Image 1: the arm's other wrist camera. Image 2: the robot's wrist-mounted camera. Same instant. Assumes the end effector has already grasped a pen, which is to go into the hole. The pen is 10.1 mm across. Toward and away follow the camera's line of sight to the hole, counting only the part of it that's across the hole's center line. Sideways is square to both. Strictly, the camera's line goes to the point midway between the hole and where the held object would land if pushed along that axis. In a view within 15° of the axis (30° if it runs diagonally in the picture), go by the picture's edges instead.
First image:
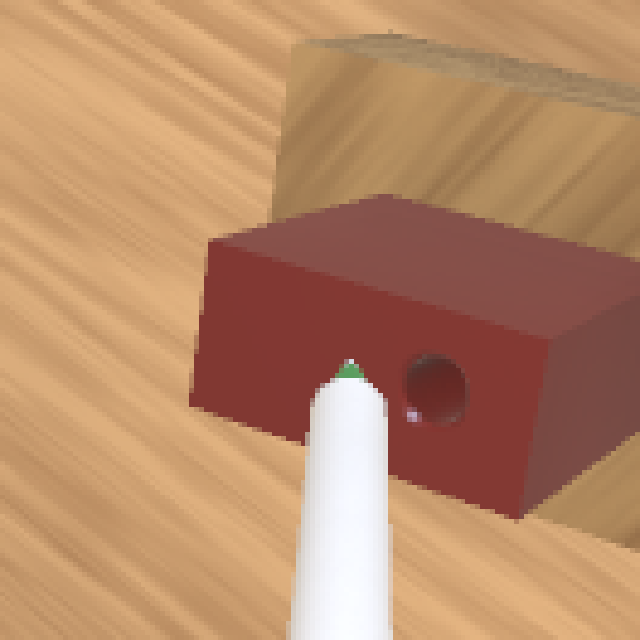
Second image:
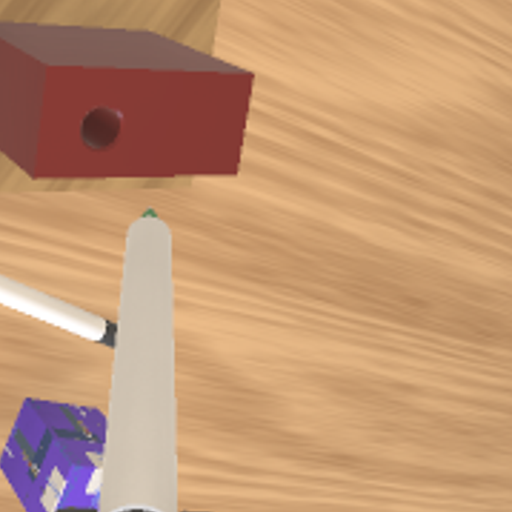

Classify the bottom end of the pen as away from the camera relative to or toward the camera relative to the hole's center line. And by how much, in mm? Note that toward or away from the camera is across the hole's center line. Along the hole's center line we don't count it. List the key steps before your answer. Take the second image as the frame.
The second image: leading end at (150, 208), hole at (102, 128)
The first image: leading end at (350, 362), hole at (433, 391)
Let g be the gap along the axis, d the offset away from the second image's camera, and s the offset downward in the second image
s ≈ 10.0 mm
In the second image it looks 20.7 mm out along the axis: 0.51 g + 0.86 d - 0.03 s = 20.7
In the first image it looks -9.3 mm across the axis (down is positive): -0.95 d - 0.32 s = -9.3
Solving: g = 30.3 mm, d = 6.4 mm
=> away, 6.4 mm
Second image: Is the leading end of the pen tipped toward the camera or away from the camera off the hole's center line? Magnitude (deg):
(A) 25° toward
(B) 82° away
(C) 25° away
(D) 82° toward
C
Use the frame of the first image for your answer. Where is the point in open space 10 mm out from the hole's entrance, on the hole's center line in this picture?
(405, 405)
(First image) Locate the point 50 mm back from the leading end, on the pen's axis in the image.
(345, 499)
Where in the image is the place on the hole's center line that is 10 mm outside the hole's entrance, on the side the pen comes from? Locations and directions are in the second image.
(118, 139)
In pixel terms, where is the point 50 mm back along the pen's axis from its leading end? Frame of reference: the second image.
(146, 287)
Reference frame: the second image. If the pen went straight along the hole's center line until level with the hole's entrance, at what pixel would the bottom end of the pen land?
(98, 170)
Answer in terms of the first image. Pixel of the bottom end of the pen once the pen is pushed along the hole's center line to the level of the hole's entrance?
(442, 322)
